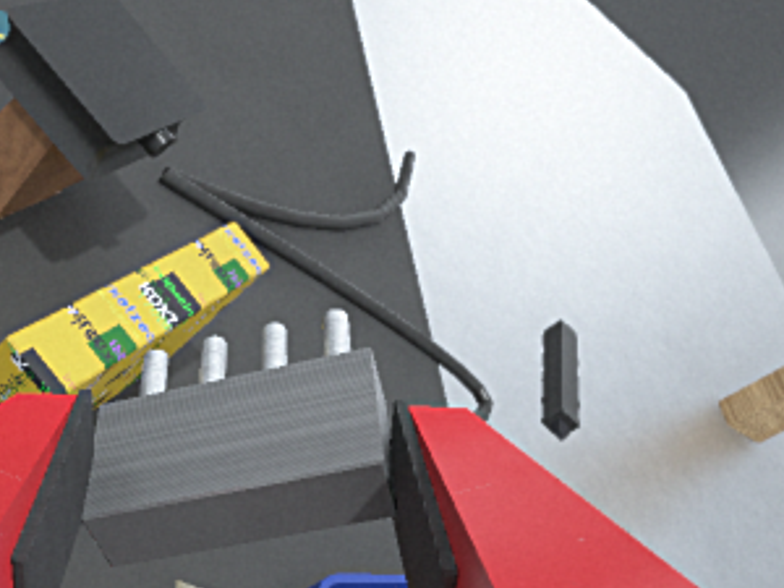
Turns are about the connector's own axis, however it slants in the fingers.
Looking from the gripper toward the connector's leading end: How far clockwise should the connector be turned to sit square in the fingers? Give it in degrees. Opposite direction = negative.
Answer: 18

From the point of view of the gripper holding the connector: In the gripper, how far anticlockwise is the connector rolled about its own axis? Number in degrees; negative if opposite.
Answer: 18

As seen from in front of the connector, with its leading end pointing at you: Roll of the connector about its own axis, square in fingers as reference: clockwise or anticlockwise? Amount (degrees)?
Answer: 18° clockwise

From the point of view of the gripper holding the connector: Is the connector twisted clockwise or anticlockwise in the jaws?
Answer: anticlockwise
